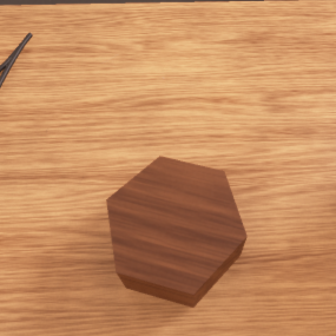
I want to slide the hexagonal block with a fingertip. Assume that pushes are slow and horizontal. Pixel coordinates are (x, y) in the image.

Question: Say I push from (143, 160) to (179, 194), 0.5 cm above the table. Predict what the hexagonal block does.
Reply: It slides, and turns clockwise by about 20° (seen from above).
